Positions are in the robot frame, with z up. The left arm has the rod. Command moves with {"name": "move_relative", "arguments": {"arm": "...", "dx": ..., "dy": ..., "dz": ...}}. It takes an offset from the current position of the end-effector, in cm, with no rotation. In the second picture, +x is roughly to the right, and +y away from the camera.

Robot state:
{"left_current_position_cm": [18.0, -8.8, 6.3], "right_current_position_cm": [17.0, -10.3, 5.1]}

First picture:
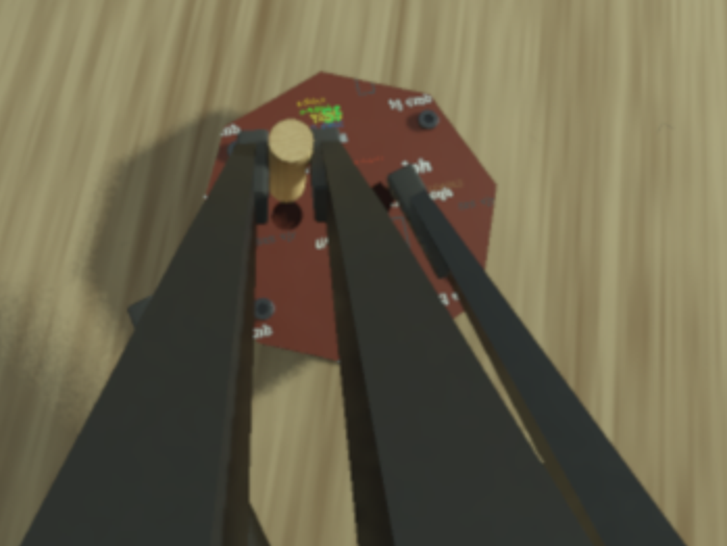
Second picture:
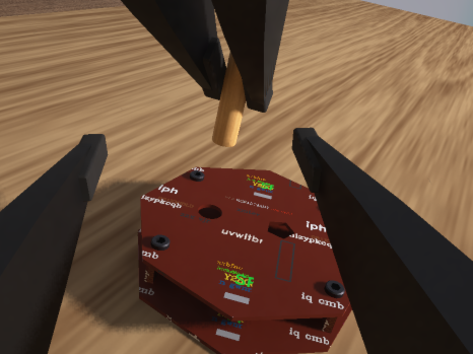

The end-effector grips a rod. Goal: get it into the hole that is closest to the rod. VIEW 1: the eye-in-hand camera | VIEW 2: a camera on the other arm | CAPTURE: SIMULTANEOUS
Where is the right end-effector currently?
[17.0, -10.3, 5.1]
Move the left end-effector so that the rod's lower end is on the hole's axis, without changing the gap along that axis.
{"name": "move_relative", "arguments": {"arm": "left", "dx": 0.0, "dy": -0.1, "dz": 0.0}}
